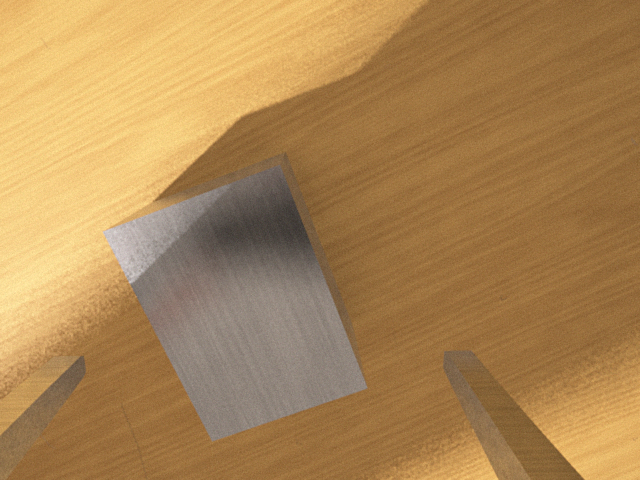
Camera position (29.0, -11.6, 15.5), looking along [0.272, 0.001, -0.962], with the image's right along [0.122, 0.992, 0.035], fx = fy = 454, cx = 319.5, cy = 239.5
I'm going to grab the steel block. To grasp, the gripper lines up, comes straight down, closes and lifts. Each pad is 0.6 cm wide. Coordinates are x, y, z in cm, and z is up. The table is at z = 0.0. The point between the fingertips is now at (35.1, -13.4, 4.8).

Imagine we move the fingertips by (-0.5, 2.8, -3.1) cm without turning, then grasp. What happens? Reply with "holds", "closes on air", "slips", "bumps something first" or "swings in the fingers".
bumps something first
